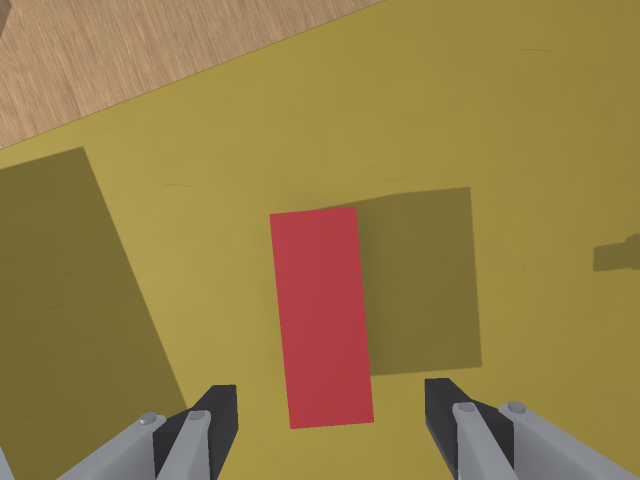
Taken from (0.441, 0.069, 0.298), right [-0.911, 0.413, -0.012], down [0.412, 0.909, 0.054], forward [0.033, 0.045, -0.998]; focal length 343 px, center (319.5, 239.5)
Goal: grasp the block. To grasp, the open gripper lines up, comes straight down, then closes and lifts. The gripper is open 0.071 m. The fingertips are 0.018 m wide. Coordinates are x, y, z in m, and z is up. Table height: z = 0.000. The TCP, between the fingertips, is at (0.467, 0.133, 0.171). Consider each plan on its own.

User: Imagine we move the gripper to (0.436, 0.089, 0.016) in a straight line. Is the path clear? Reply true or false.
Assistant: false

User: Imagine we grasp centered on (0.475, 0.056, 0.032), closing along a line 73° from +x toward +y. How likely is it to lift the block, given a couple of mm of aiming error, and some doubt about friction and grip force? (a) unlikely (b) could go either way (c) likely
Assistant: a

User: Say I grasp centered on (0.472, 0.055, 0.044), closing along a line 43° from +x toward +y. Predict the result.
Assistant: It slips out as the fingers close.
